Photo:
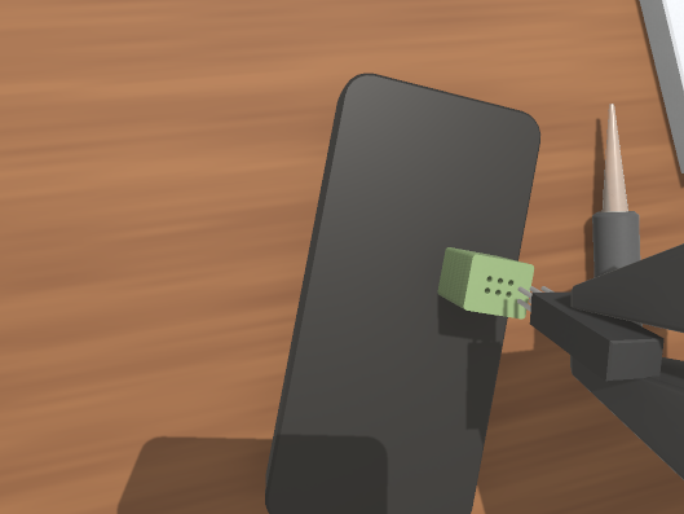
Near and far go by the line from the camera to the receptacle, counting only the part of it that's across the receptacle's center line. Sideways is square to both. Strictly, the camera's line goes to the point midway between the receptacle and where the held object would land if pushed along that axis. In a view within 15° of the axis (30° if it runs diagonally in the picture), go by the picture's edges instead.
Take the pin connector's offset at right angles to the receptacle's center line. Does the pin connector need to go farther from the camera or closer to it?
Closer to the camera, by 3.8 mm.
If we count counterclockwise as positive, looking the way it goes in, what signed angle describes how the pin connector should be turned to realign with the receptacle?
-11°
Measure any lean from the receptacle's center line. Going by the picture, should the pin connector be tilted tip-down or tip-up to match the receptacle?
tip-down
